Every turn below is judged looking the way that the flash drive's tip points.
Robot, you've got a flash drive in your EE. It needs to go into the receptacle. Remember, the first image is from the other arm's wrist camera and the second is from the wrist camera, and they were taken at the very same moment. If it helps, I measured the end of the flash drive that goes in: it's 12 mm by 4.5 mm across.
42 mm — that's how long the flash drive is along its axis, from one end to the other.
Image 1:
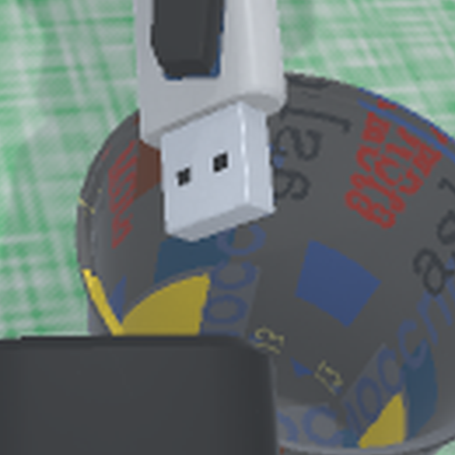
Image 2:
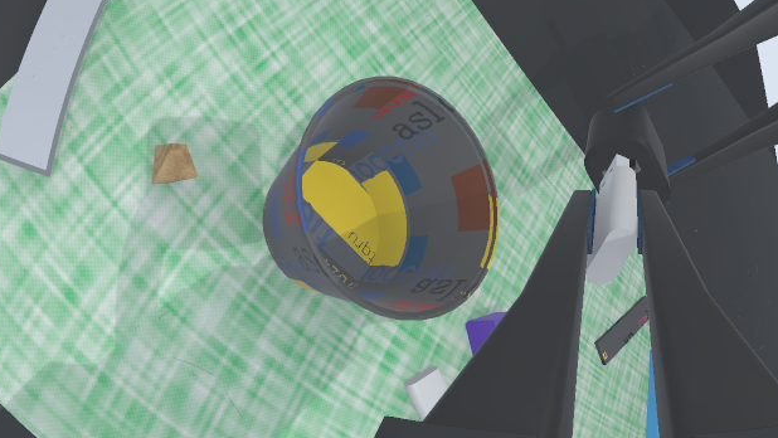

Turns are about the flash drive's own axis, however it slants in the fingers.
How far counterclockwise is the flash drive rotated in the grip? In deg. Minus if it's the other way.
-26
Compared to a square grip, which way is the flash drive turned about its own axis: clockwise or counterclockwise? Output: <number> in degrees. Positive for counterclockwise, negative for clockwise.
-26
